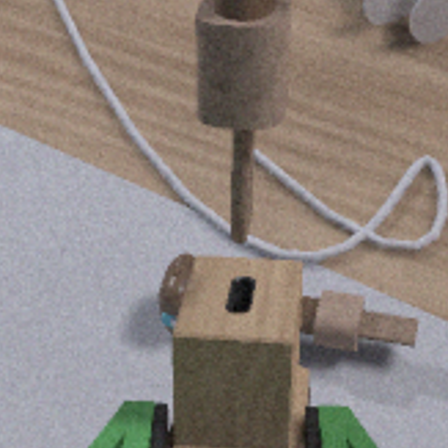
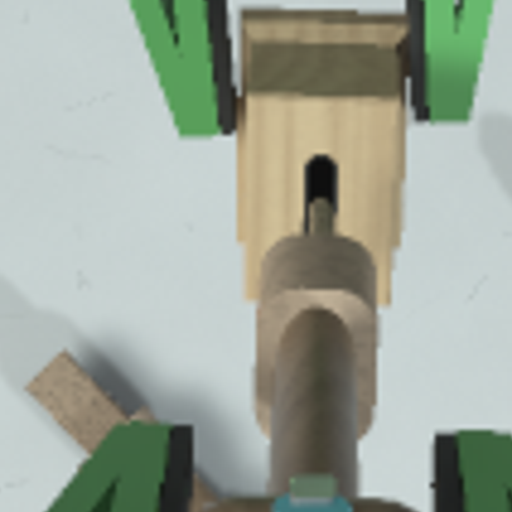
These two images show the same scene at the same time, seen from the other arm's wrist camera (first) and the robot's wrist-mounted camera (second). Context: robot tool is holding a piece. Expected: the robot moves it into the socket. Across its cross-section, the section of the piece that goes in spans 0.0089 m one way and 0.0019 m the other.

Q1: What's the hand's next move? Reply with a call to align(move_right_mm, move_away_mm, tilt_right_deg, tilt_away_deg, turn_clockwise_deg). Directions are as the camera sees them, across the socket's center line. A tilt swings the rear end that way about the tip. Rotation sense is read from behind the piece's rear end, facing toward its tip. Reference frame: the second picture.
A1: align(0.0, 0.0, 0, 0, 0)
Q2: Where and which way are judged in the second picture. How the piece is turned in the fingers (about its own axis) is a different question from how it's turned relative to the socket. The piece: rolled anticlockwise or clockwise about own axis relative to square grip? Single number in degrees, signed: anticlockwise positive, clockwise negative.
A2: 0.0
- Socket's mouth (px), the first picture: [241, 294]
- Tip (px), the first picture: [242, 227]
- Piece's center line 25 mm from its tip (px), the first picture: [244, 18]
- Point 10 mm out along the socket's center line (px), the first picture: [242, 221]
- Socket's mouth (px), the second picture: [320, 204]
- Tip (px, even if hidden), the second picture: [319, 242]
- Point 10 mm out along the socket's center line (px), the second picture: [319, 246]
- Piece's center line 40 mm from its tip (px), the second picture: [313, 453]
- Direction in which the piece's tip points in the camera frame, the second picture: [-0.01, -0.48, 0.88]
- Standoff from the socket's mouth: 9.1 mm
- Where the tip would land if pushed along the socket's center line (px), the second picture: [320, 204]
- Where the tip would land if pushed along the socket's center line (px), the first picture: [241, 294]
